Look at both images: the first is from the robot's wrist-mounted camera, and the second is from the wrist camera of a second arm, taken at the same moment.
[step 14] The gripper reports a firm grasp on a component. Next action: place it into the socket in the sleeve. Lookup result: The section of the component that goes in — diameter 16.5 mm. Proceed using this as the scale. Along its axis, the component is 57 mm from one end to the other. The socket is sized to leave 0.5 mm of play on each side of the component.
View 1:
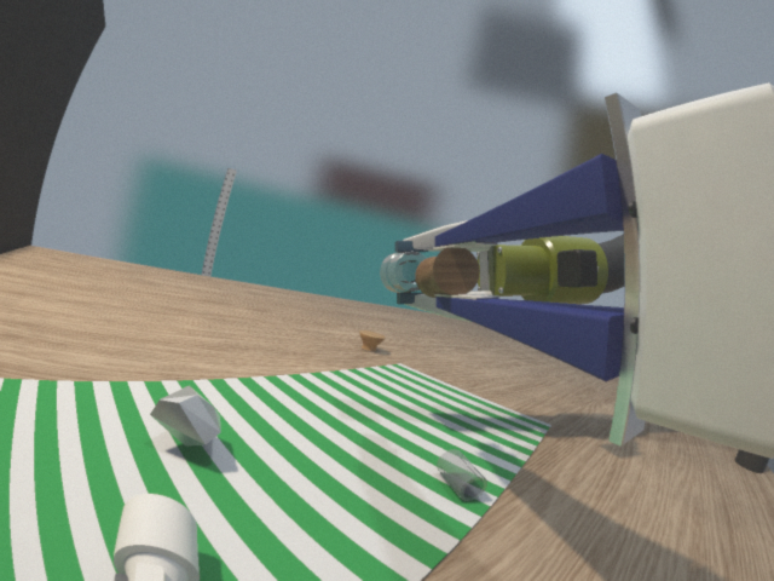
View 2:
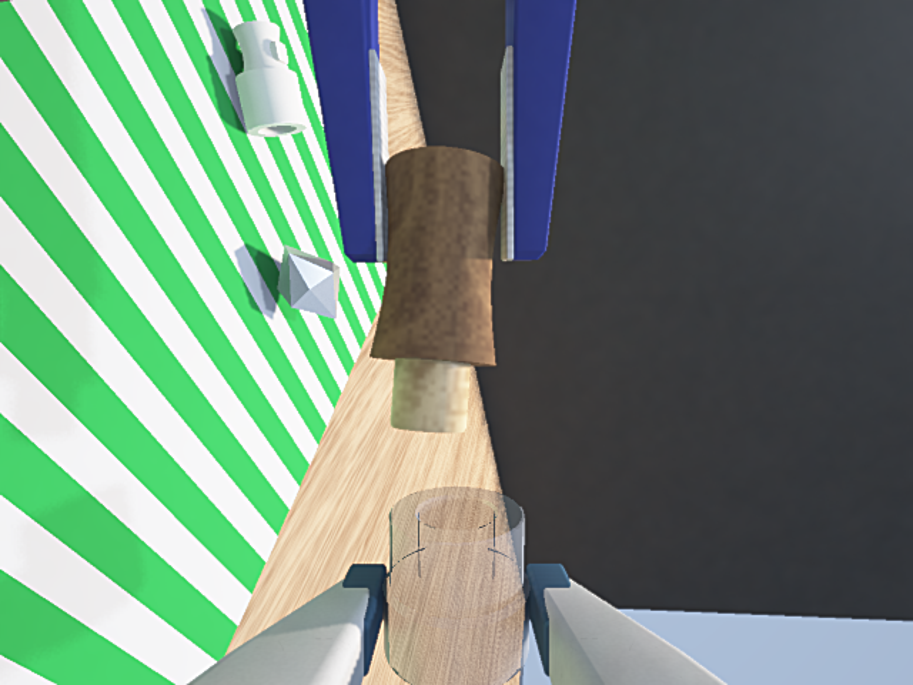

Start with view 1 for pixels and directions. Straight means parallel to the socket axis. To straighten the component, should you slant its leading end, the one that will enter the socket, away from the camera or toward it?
toward
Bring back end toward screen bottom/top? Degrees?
Toward screen bottom, 4°
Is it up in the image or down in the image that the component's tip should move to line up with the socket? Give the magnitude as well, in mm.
6.3 mm up
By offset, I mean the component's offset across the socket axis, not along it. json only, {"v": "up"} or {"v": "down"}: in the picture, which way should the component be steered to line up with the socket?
{"v": "up"}
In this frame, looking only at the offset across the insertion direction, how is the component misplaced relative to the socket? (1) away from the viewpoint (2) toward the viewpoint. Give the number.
1
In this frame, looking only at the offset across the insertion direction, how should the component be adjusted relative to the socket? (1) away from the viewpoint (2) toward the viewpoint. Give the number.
2
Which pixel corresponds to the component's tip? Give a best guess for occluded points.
(429, 278)
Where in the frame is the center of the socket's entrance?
(413, 271)
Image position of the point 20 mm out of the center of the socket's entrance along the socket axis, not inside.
(424, 270)
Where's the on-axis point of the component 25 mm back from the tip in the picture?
(439, 275)
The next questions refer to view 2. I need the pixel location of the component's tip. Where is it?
(427, 428)
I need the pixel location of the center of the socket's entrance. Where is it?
(456, 510)
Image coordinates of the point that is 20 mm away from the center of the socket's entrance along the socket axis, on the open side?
(456, 424)
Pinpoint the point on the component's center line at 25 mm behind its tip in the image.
(436, 314)
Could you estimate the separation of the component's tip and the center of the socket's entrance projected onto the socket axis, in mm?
20.0
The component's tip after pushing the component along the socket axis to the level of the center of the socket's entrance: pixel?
(428, 517)
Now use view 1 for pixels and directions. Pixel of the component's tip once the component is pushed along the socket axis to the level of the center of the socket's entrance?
(418, 279)
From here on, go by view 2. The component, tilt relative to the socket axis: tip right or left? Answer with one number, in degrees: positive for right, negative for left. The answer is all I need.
-4
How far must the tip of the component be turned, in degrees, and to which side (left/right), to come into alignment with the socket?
4 degrees, right
